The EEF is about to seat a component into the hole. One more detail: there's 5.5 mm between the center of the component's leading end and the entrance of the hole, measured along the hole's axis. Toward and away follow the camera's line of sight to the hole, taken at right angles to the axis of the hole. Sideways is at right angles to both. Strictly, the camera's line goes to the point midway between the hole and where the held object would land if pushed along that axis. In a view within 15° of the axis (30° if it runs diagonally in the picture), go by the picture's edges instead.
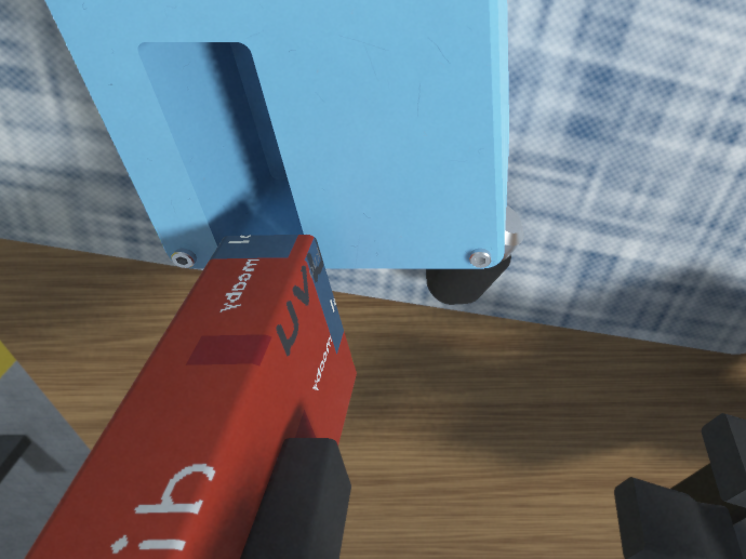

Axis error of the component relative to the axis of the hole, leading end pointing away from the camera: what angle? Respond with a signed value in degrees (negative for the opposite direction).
-0.9

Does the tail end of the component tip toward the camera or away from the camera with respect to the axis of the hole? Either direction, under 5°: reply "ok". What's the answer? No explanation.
ok

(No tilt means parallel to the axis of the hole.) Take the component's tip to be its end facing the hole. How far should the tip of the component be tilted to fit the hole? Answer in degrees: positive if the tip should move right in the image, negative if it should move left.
+2.3°

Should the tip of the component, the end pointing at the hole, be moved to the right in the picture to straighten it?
Yes

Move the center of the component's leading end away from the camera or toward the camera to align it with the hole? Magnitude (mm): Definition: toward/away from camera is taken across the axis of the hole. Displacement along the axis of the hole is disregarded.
Toward, 29.5 mm

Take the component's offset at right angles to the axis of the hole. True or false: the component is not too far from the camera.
False

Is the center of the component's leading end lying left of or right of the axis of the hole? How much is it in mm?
Right, 28.0 mm

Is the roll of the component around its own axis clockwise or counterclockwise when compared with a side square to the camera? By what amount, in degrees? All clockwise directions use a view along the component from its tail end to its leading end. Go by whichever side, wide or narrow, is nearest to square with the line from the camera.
Counterclockwise, 26.2°
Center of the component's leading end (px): [296, 314]
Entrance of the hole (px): [233, 162]
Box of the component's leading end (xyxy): [219, 234, 357, 378]
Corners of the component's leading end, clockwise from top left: [219, 235], [315, 234], [357, 376], [282, 378]
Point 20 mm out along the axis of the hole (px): [180, 226]
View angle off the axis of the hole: 43.3°
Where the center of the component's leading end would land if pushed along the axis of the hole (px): [304, 296]
